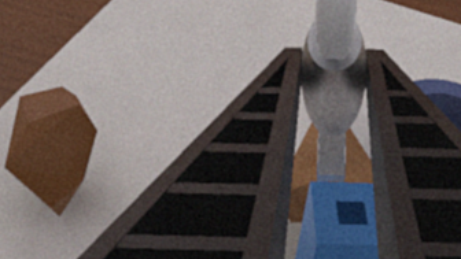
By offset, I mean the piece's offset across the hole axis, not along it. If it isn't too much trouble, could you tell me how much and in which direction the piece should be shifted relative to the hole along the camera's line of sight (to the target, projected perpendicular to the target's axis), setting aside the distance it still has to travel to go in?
2 mm away from the camera
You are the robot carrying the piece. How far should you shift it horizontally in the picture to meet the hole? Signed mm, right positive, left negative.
+6 mm
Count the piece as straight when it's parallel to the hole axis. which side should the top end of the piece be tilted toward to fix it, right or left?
right
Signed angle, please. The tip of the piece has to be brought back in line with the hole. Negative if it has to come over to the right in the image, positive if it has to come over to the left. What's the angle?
5°
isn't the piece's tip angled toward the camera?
no
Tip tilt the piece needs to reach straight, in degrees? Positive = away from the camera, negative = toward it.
-16°
